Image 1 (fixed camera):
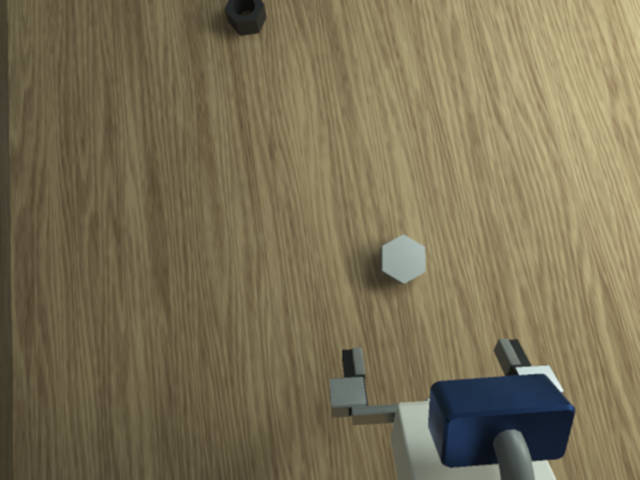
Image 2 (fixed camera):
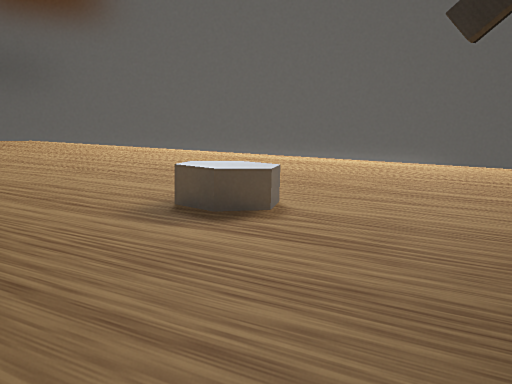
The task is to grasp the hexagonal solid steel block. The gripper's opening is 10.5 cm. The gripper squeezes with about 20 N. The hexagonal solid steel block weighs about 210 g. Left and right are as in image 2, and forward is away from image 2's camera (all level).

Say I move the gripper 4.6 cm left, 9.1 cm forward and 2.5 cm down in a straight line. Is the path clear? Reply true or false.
true
